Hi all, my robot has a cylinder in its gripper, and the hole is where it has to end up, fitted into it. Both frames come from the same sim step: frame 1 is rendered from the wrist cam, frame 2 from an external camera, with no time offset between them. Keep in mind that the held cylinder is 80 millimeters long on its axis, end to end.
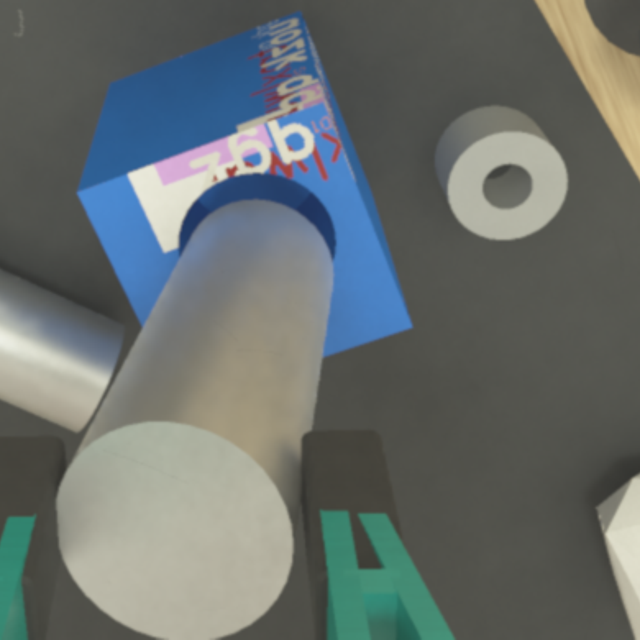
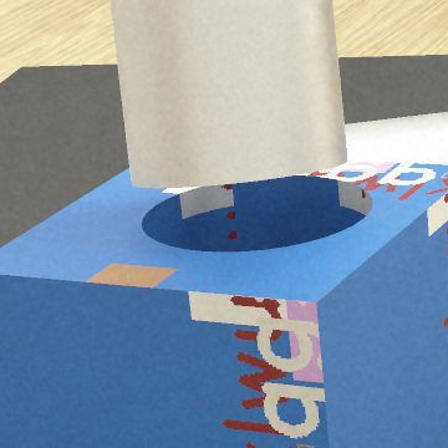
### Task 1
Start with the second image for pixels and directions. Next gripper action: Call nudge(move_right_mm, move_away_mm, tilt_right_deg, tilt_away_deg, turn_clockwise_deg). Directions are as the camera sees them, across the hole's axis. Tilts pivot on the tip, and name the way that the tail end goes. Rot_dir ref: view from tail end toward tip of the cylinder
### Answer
nudge(1.7, 1.5, 0, -12, 0)
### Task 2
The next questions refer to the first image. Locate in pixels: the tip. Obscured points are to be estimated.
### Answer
x=258, y=271
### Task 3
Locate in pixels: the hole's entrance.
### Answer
x=256, y=244
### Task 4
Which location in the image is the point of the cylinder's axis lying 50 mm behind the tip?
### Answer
x=214, y=405
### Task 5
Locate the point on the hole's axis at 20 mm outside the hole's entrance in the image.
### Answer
x=260, y=299
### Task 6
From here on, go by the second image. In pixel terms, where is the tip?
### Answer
x=239, y=171
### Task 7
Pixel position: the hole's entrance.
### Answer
x=256, y=211
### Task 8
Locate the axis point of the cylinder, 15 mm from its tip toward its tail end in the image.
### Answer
x=227, y=58
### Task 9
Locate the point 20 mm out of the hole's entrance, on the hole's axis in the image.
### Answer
x=242, y=66
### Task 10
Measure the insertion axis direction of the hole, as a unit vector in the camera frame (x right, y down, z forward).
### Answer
[0.11, 0.92, 0.38]
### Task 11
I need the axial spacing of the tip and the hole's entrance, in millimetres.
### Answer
6.3 mm
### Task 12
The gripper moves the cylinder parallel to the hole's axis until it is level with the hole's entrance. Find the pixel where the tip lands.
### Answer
x=244, y=216
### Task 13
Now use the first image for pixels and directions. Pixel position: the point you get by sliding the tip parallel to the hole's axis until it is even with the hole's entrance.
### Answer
x=257, y=255
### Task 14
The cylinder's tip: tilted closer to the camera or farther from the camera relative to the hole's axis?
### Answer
farther
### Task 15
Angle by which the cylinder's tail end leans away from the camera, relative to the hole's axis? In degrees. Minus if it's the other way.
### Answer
-8
